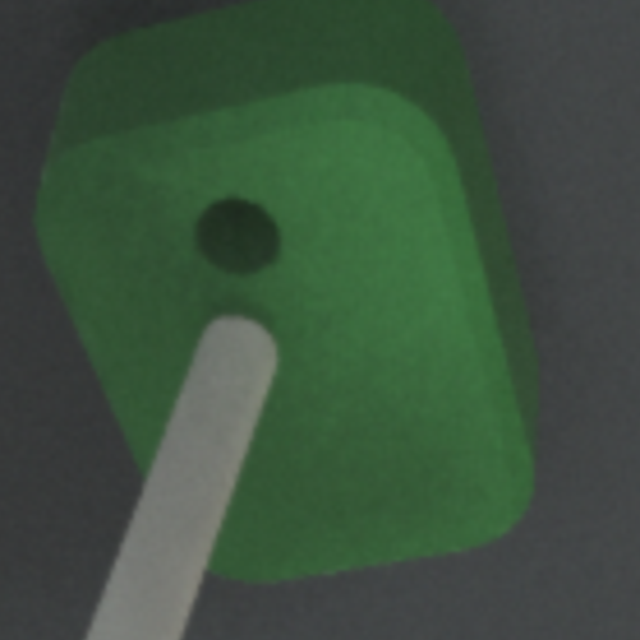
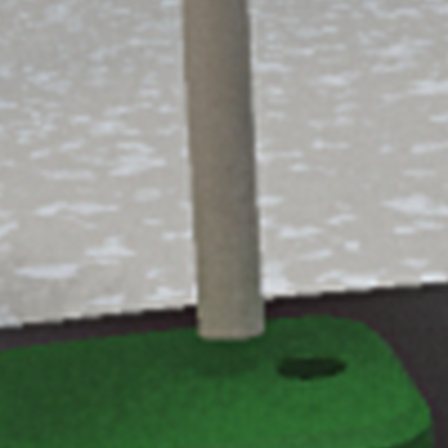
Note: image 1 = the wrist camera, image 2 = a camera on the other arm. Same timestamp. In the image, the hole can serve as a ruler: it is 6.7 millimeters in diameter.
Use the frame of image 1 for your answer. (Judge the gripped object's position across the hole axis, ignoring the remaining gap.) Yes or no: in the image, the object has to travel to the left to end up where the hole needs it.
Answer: Yes
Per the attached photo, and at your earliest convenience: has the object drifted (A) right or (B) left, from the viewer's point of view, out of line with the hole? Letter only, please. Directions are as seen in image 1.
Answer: A
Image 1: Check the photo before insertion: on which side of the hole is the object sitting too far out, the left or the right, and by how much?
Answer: The right, 1.7 mm
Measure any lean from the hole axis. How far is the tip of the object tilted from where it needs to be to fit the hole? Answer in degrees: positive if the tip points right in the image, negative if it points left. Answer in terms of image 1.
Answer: +7°
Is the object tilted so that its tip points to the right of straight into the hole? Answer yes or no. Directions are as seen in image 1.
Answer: yes
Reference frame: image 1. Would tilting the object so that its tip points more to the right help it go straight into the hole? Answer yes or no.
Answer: no
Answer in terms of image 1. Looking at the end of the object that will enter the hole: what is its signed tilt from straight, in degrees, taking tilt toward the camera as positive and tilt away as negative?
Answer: 2°
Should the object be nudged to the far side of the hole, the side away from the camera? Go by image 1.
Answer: No
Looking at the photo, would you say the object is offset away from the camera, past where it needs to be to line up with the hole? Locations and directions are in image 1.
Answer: Yes
